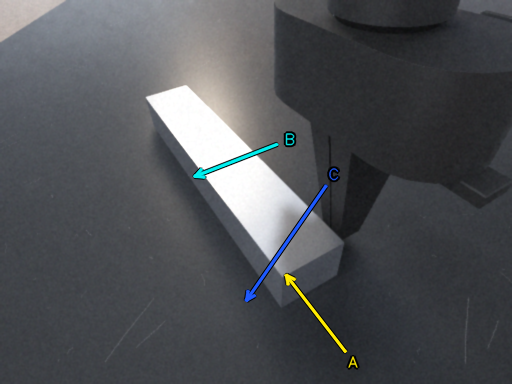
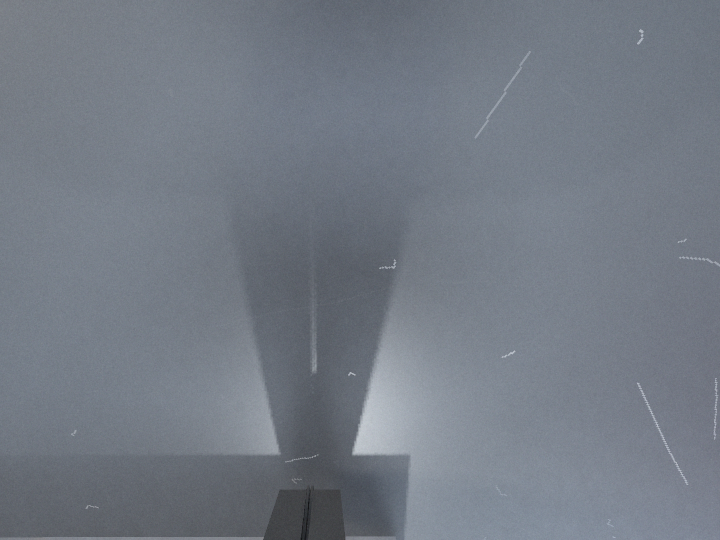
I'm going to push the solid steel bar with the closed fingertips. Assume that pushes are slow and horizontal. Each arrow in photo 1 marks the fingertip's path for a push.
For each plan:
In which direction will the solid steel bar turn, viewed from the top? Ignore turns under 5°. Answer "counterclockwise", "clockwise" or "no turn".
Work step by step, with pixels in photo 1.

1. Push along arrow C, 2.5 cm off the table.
Center of mass: [221, 167]
Path: [325, 186] to [246, 299]
Looking along the push, its line passes 7.7 cm left of the center of mass.
Pushing on the left turns it clockwise.
Answer: clockwise
